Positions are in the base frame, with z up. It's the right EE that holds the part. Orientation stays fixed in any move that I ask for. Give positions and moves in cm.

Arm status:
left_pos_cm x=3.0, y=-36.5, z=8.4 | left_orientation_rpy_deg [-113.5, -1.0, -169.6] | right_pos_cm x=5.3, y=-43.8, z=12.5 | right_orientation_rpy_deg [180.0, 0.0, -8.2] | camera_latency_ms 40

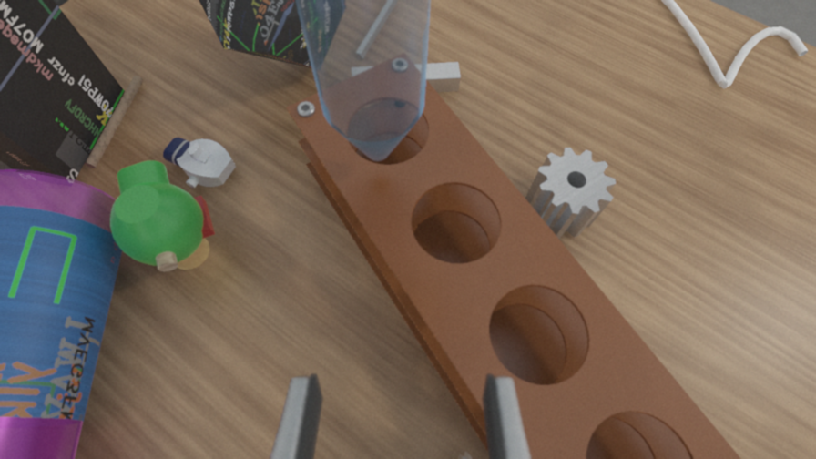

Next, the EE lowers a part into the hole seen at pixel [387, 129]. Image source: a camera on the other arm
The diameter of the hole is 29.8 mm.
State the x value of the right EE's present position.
5.3 cm
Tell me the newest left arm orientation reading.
[-113.5, -1.0, -169.6]
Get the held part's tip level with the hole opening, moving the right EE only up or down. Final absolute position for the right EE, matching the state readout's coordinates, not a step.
x=5.3, y=-43.8, z=11.5
